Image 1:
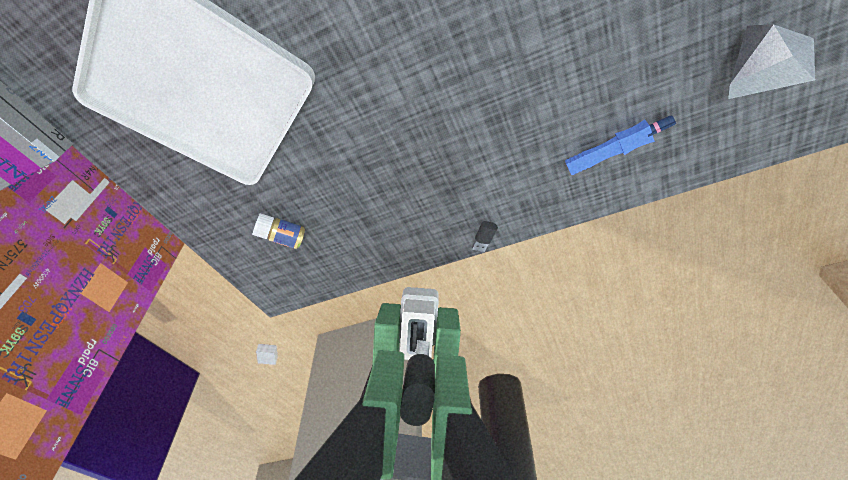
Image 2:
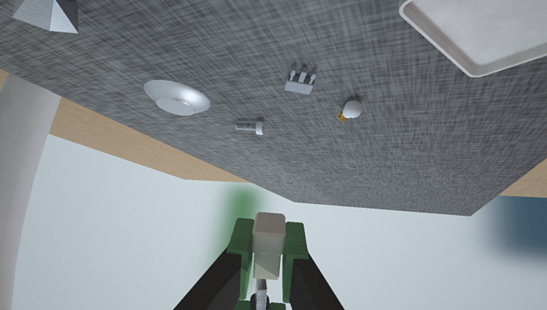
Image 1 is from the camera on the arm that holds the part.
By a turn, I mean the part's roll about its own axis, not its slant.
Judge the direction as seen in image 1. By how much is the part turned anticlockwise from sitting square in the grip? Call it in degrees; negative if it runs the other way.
-7

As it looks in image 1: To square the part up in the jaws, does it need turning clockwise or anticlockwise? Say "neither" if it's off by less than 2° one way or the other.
anticlockwise

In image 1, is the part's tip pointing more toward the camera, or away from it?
away

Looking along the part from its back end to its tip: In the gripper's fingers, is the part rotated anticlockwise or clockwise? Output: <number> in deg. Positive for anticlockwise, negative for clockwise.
-7
